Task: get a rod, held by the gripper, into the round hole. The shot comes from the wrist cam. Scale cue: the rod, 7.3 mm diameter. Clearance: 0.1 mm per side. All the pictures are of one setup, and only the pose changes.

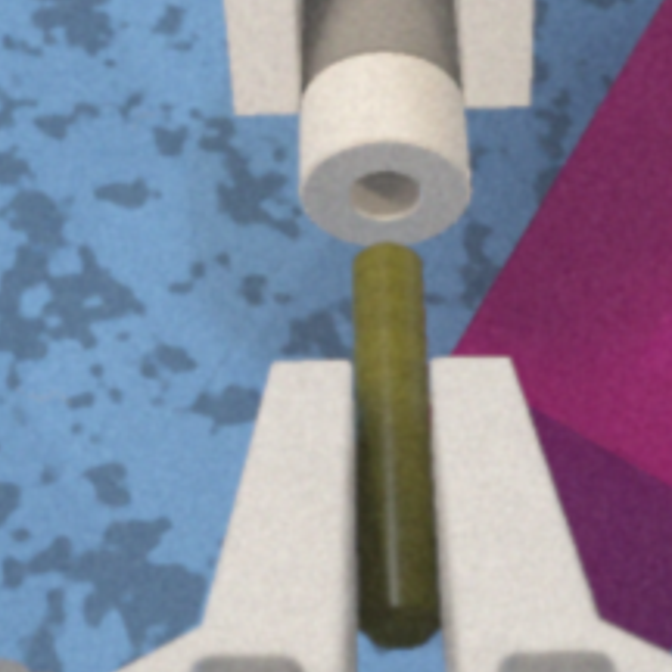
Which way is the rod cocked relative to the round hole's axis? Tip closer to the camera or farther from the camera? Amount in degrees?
0°

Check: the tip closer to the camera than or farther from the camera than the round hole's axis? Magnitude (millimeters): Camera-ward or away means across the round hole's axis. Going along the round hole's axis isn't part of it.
0.0 mm

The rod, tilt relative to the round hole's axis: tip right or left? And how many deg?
0°

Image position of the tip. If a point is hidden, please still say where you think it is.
(386, 256)

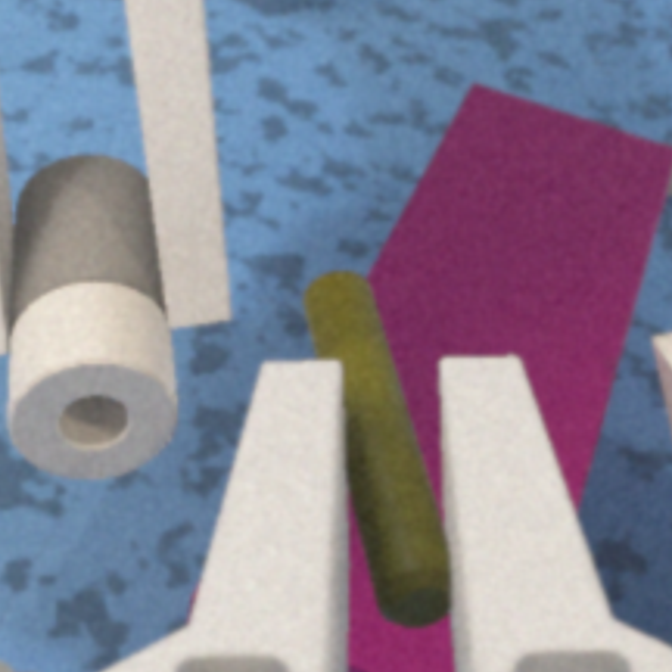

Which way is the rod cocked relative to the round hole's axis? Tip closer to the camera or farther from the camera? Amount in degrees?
0°

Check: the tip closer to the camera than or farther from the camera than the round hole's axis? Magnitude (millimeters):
14.5 mm closer

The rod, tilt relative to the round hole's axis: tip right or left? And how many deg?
1° left

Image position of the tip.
(335, 290)

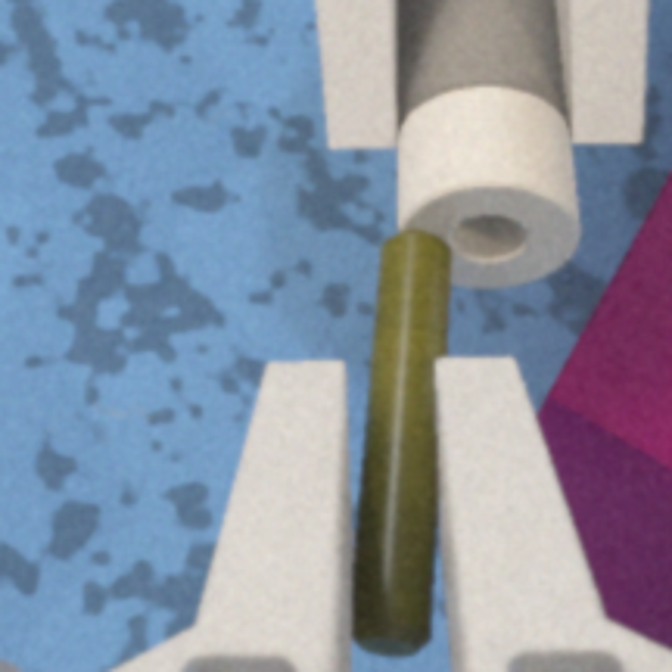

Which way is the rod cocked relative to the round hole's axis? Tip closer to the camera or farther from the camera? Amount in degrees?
5° closer

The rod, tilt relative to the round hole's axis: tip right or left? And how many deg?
4° right

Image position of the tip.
(417, 242)
